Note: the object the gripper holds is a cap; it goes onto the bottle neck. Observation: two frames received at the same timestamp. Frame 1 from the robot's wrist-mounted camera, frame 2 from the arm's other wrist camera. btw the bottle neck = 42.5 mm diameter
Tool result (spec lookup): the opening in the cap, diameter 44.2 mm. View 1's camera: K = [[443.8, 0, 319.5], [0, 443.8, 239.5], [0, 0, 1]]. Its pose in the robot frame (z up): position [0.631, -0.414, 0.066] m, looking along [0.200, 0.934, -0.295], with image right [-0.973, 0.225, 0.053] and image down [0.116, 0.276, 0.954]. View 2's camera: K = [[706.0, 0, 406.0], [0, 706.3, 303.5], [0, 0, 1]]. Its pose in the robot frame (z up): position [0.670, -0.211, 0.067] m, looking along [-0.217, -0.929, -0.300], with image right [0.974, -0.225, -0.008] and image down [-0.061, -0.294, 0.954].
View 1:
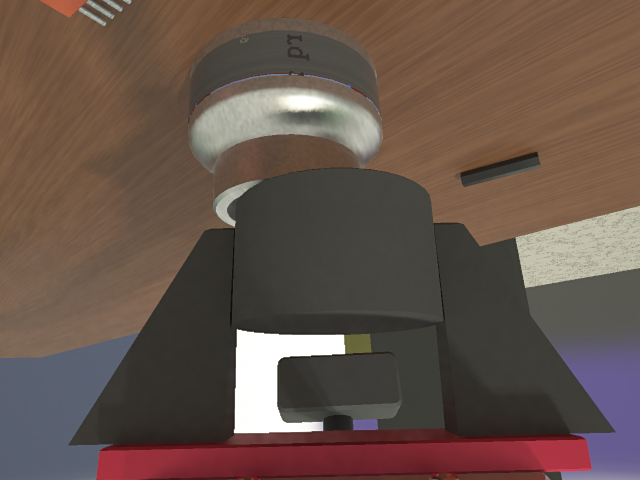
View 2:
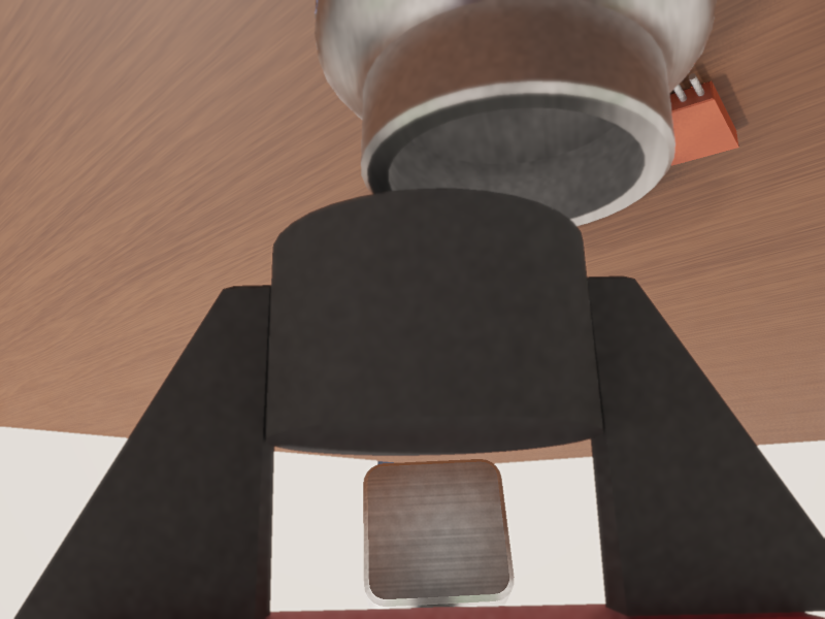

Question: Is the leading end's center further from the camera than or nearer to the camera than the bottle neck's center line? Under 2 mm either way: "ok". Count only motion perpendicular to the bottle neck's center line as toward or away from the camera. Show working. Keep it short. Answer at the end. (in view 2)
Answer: View 2: leading end at (427, 256), bottle neck at (513, 178)
View 1: leading end at (332, 210), bottle neck at (289, 211)
Let g be the gap along the axis, d the offset away from view 2's camera, and s the offset to the right in view 2
s ≈ -12.9 mm
In view 2 it looks 11.1 mm out along the axis: 0.89 g + 0.46 d + 0.03 s = 11.1
In view 1 it looks 0.0 mm out along the axis: 0.93 g - 0.35 d + 0.05 s = 0.0
Solving: g = 5.8 mm, d = 13.7 mm
So: further
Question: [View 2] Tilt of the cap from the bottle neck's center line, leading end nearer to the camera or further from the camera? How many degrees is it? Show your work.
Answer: Leading end at (427, 256)
20 mm back along its center line: (431, 382)
If it were straight, that would be at (427, 382)
The difference has a component of 0.1 px further from the camera
At about 1.37 px/mm, that's 0.1 / 1.37 = 0.1 mm
Its tail end leans asin(0.1 / 20) = 0° that way
So: 0°
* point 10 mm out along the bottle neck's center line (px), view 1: (290, 245)
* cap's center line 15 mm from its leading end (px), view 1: (334, 268)
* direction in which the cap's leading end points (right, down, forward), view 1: [-0.02, -0.95, 0.30]
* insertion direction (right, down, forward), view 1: [-0.05, -0.95, 0.29]
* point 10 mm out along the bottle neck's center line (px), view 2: (516, 245)
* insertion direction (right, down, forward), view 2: [0.01, -0.95, 0.30]
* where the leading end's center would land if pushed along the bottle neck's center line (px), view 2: (427, 221)
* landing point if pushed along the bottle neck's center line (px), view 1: (331, 188)
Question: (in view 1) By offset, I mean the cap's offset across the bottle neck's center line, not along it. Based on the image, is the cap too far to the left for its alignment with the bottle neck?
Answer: No
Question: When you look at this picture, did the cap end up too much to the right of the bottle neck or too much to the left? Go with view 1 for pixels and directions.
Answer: right
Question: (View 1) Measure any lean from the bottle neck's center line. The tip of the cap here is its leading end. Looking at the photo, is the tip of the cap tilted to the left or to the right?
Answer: To the right.
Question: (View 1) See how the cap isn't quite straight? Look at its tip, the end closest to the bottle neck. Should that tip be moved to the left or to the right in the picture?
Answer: Left
